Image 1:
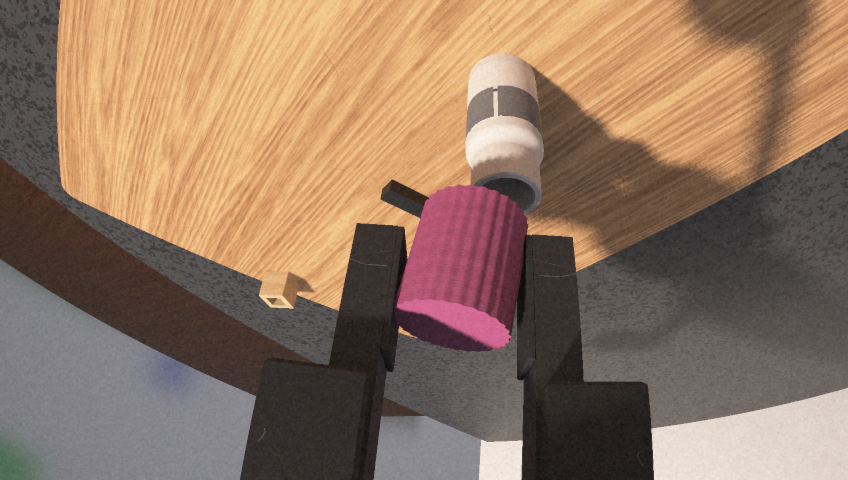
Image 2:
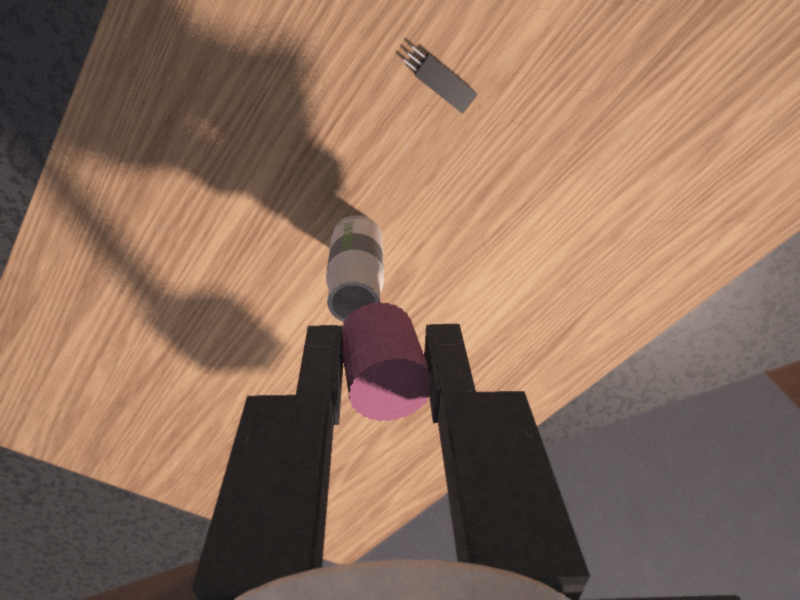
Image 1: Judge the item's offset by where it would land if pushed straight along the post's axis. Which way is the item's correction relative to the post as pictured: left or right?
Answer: Right
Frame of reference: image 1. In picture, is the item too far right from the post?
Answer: No
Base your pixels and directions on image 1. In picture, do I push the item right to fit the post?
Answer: Yes
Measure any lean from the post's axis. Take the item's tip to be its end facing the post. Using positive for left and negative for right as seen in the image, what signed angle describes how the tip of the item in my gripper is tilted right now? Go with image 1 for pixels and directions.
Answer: -9°
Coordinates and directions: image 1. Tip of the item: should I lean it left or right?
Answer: Left.
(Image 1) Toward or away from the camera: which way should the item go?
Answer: Away from the camera
